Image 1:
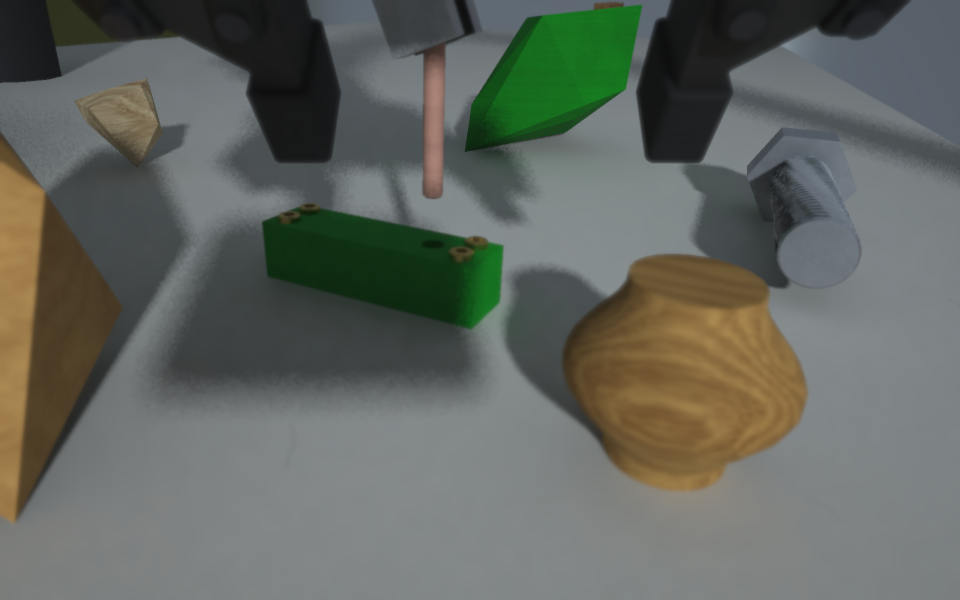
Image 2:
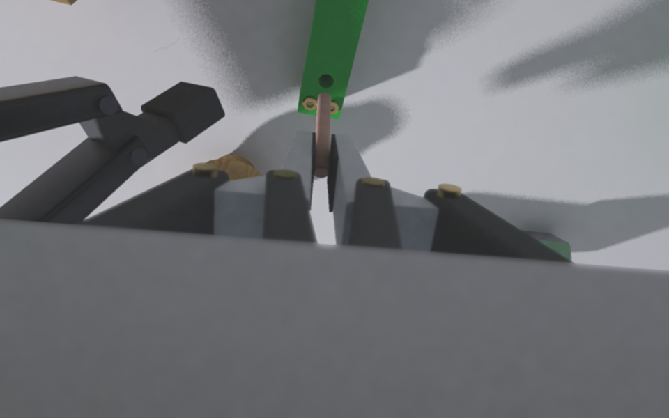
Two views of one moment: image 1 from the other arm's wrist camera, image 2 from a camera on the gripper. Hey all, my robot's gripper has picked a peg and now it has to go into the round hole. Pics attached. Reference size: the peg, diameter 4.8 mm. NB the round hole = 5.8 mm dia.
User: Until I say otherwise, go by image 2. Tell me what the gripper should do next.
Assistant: It's lined up and straight, so push it straight in.
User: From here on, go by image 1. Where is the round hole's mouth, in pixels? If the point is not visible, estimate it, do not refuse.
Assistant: [432, 243]
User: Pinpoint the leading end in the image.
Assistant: [432, 196]
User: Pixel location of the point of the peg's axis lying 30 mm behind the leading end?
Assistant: [434, 64]
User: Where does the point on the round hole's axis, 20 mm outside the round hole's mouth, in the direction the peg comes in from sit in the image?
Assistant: [433, 163]
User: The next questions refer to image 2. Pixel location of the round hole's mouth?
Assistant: [325, 81]
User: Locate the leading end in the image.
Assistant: [324, 97]
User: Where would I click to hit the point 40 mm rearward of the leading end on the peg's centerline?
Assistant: [321, 166]
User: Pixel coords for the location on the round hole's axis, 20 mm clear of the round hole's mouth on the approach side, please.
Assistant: [324, 109]
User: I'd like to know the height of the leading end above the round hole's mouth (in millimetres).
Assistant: 12.2 mm
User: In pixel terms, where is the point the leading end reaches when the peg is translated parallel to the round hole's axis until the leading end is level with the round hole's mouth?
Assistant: [325, 81]
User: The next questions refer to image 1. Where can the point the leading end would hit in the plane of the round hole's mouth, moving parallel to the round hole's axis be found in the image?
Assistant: [431, 244]
